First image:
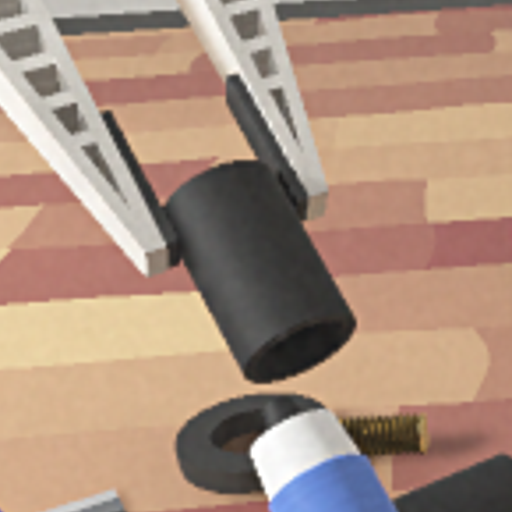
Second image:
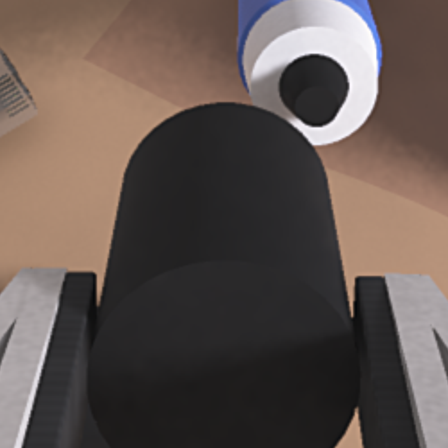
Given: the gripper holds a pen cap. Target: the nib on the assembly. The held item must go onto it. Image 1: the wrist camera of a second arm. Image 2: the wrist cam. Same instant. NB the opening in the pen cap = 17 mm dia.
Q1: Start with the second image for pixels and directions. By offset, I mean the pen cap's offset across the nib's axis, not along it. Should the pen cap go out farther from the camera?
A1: No
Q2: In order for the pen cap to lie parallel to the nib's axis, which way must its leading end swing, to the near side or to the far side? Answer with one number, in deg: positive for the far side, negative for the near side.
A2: -1
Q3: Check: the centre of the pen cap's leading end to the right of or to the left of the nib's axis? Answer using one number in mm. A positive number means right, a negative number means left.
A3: -10.0
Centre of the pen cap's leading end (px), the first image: (301, 350)
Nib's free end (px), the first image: (276, 403)
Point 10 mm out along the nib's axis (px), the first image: (249, 352)
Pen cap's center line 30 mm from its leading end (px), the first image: (222, 206)
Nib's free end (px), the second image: (316, 107)
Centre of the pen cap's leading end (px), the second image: (225, 198)
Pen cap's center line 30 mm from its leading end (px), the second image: (224, 369)
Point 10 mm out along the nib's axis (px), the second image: (322, 146)
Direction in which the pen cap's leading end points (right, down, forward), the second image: [-0.03, -0.29, 0.96]
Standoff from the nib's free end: 9.5 mm
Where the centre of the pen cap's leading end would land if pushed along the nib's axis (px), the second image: (226, 157)
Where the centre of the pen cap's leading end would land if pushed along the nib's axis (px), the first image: (327, 397)
